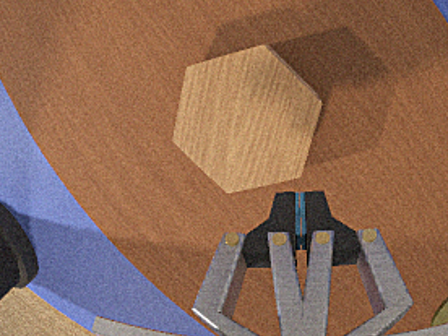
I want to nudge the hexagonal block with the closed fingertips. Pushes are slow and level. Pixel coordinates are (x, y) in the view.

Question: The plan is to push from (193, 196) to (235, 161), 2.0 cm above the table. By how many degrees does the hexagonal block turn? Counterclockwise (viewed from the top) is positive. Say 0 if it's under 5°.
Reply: 17
